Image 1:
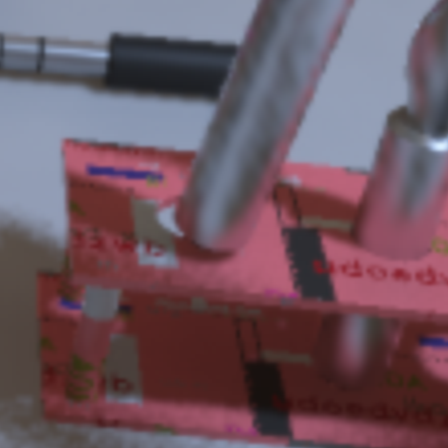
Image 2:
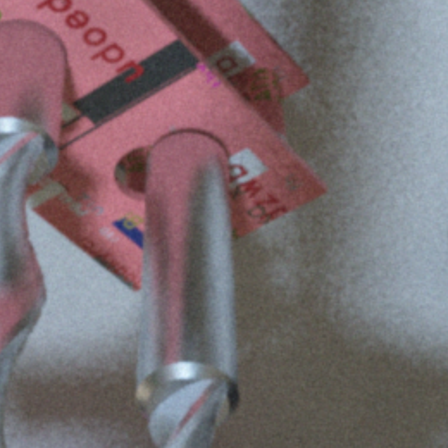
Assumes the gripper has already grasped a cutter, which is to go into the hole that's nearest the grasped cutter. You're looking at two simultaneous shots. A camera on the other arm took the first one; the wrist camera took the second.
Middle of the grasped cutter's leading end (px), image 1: (209, 232)
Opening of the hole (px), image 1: (196, 217)
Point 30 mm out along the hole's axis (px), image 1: (244, 31)
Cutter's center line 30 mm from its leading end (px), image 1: (284, 52)
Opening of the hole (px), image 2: (154, 174)
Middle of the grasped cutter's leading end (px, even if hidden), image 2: (187, 161)
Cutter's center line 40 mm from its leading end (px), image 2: (187, 377)
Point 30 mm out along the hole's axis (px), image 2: (156, 344)
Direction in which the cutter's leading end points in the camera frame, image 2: [-0.02, -0.57, 0.82]
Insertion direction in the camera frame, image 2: [-0.05, -0.67, 0.75]
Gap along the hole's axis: 1.9 mm
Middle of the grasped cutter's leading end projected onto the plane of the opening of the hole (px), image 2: (187, 151)
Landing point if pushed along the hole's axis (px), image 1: (206, 243)
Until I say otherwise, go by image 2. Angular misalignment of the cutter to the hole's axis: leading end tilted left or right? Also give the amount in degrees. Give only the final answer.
Right, 2°
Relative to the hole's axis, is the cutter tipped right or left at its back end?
Left
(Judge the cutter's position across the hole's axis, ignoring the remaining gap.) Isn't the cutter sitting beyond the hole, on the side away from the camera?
No
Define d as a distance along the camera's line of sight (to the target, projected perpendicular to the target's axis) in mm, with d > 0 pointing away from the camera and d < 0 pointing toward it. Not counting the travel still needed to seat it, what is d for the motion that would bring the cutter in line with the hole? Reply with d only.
4.4
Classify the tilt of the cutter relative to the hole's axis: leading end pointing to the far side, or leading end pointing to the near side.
Far side
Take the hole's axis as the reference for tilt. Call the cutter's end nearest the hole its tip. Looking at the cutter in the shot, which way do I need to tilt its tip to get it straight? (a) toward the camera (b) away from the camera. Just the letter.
a
